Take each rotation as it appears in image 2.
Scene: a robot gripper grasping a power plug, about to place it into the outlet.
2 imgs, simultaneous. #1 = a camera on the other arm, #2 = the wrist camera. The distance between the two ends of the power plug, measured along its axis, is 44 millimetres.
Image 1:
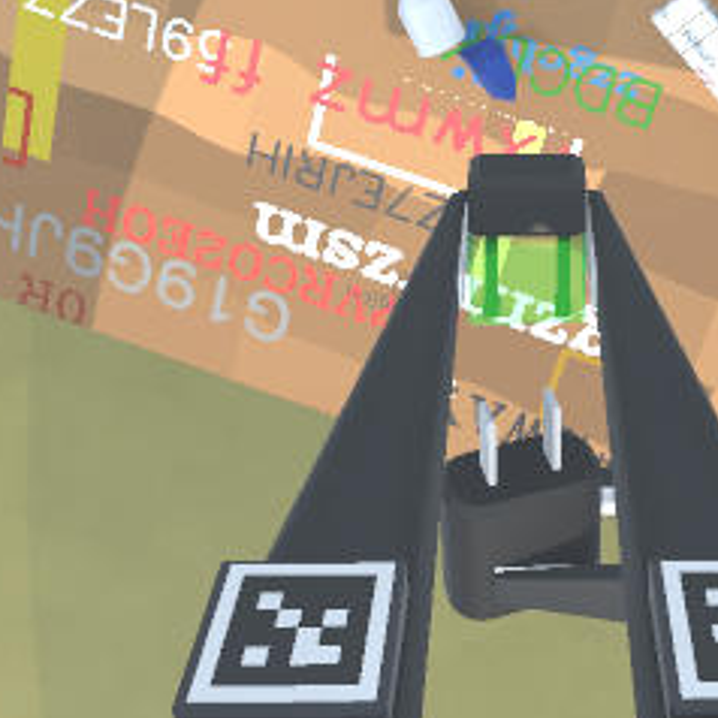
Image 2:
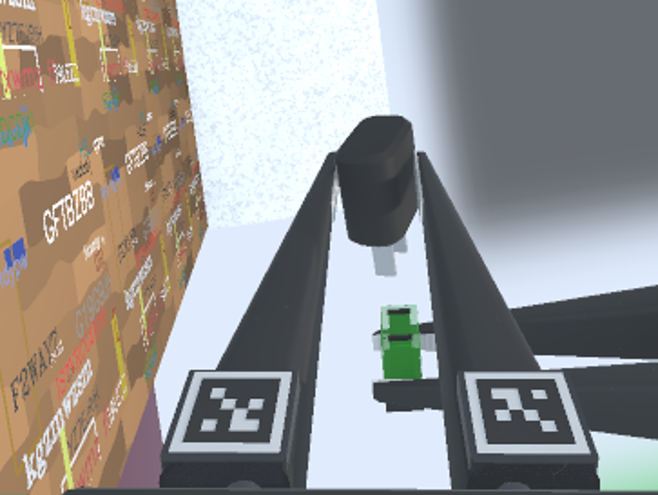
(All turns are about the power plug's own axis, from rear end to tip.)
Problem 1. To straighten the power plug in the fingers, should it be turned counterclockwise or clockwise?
counterclockwise
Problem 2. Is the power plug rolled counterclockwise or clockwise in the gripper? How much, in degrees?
clockwise, 17.8°
